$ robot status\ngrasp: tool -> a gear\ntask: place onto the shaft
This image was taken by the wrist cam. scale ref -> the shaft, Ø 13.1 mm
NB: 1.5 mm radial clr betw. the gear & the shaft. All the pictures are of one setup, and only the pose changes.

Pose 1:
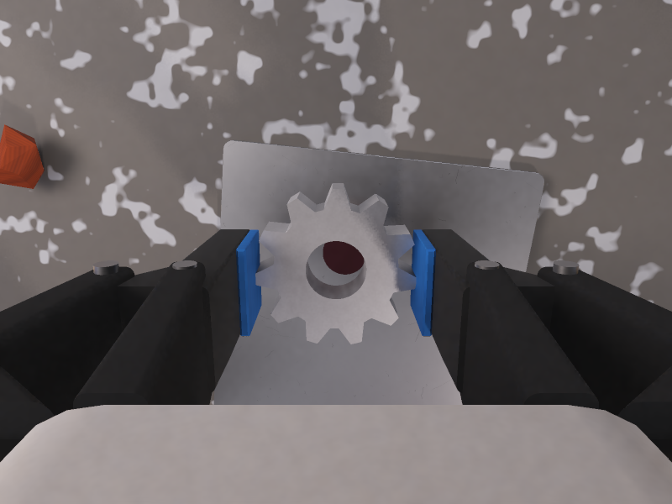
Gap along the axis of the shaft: 6.6 mm

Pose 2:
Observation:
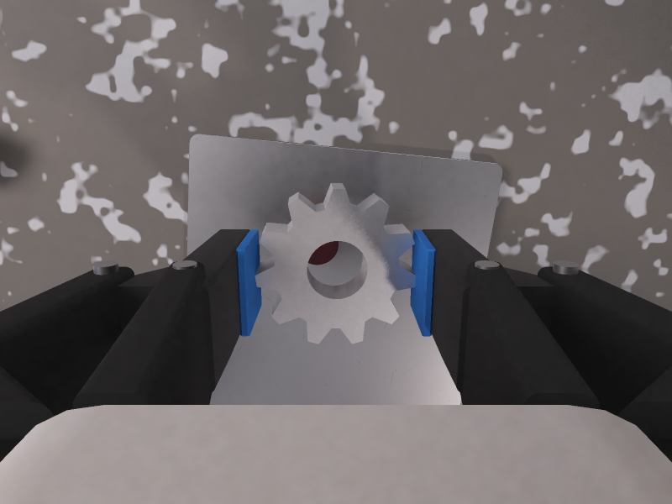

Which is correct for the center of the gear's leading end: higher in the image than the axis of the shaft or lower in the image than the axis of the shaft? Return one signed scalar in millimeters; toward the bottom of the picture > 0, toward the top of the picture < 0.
1.8

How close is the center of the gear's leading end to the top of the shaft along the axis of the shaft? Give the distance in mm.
Hard to tell from nearly end-on: roughly 0 to 15 mm. A side view would help.

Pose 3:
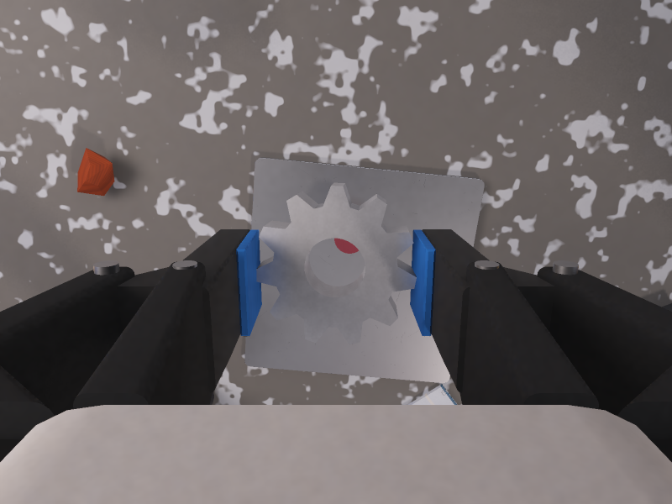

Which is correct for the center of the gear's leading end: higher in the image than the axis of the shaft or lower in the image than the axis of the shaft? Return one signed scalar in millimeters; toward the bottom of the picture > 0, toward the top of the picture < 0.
-12.6
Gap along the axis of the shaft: 69.2 mm

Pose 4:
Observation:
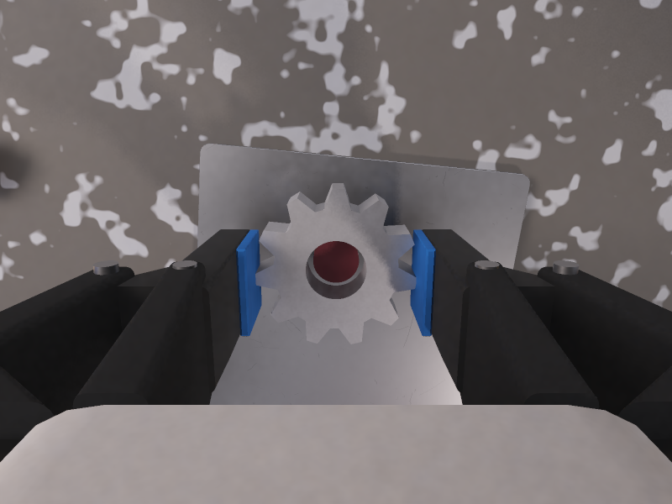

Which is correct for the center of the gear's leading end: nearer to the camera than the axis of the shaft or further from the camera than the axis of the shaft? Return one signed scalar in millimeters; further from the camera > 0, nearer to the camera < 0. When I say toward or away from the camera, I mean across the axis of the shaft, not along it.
-0.7
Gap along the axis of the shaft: 0.2 mm
